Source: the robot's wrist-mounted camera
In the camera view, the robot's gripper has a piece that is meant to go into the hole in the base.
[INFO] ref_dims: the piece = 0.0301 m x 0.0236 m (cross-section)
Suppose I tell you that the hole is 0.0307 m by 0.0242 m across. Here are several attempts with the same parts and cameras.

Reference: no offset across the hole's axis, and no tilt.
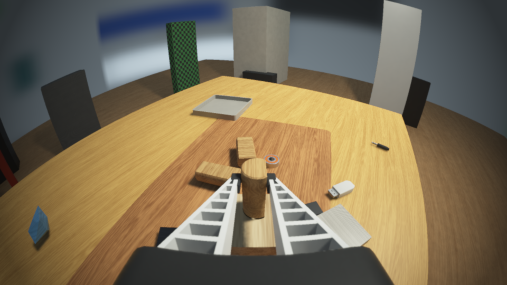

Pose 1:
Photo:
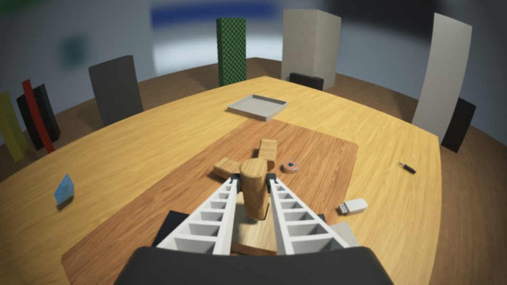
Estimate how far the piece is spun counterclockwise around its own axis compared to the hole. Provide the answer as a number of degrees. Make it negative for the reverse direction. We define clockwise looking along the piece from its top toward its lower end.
1
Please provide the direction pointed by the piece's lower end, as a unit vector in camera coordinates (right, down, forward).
[0.07, 0.88, 0.48]
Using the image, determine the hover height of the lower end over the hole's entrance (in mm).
7.9 mm

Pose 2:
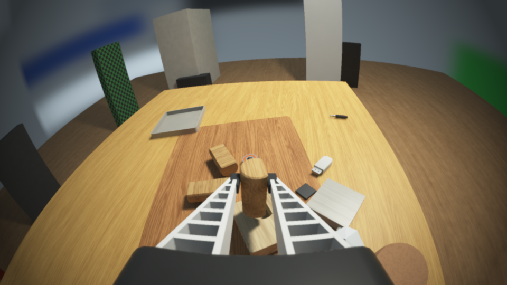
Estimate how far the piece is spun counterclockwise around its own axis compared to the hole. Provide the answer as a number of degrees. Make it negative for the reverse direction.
-11
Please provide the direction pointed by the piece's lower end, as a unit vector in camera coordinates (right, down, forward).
[0.00, 0.84, 0.54]
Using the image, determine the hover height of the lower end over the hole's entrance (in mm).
12.0 mm

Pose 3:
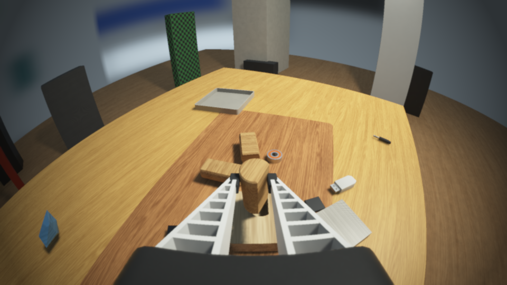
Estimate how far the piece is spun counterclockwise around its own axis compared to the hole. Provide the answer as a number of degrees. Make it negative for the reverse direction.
-28
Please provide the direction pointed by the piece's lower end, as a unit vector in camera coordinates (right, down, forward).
[0.03, 0.74, 0.67]
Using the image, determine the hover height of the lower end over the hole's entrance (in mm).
4.7 mm

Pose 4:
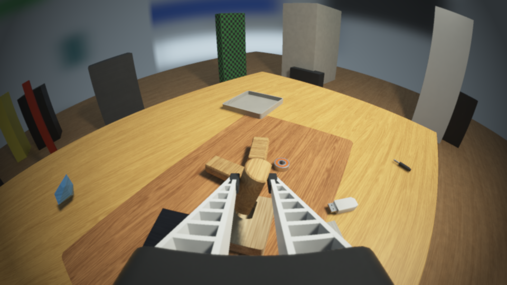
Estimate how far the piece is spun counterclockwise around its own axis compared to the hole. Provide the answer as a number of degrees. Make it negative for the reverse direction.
-2
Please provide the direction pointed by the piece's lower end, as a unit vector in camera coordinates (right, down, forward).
[-0.28, 0.75, 0.60]
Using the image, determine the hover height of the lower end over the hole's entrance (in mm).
12.5 mm

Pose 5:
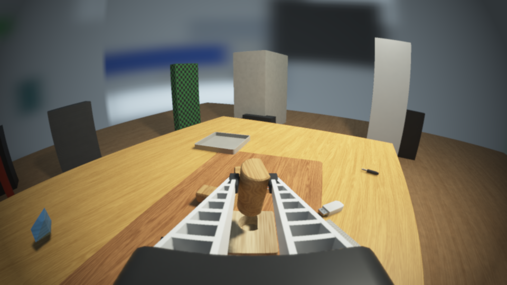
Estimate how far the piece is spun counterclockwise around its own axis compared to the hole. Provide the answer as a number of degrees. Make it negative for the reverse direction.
20
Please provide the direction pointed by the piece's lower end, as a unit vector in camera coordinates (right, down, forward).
[-0.11, 0.80, 0.59]
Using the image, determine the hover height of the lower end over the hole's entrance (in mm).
29.8 mm

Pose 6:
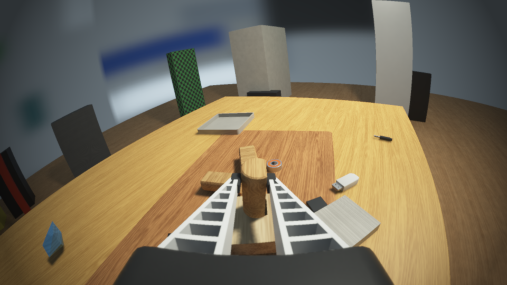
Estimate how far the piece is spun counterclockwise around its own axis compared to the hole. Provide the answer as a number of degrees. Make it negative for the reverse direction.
-1
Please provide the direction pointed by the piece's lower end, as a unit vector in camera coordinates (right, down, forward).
[0.00, 0.84, 0.54]
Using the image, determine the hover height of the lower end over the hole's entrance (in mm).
2.4 mm

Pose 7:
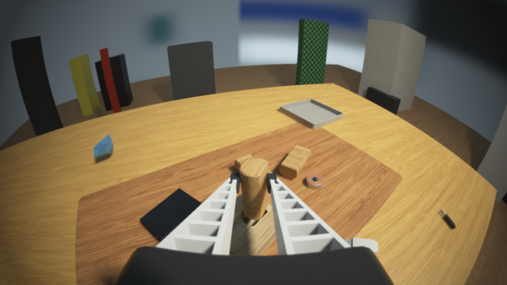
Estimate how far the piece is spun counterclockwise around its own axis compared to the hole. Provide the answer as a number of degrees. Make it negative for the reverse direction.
17
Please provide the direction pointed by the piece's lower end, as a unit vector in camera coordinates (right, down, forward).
[0.04, 0.88, 0.47]
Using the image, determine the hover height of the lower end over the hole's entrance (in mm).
2.7 mm
